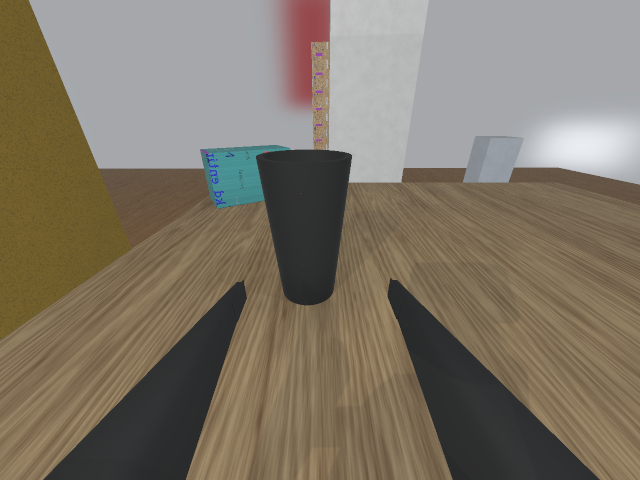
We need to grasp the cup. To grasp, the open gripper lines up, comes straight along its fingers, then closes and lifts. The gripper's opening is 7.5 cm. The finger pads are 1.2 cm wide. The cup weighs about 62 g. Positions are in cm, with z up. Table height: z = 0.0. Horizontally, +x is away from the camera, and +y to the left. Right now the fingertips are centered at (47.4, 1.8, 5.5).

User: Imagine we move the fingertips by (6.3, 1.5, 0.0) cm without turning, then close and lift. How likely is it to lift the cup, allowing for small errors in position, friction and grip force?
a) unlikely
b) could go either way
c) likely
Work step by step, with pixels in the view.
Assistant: Open fingertips: (248, 236) and (347, 235)
Their height above the table: 5.5 cm
Way in: clear.
The fingers overlap it by 2.0 cm from their tips.
Width at the pads: 5.1 cm
Once gripped, the pads press on it about 20° from head-on.
Weight: about 62 g
Center of mass: (306, 231)
The pads can hold that.
Answer: c

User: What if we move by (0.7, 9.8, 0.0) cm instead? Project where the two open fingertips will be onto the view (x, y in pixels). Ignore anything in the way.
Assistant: (70, 281) and (208, 280)

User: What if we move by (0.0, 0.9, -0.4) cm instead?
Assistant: (229, 295) and (370, 294)
